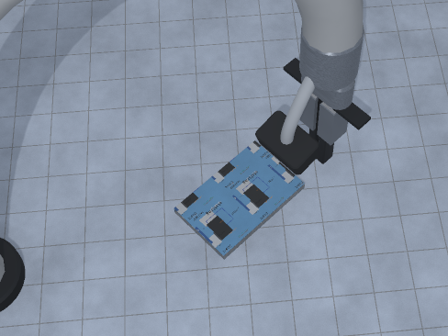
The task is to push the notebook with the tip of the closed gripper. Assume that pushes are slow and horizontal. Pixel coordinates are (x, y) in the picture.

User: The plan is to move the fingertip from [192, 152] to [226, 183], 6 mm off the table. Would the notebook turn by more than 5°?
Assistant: No
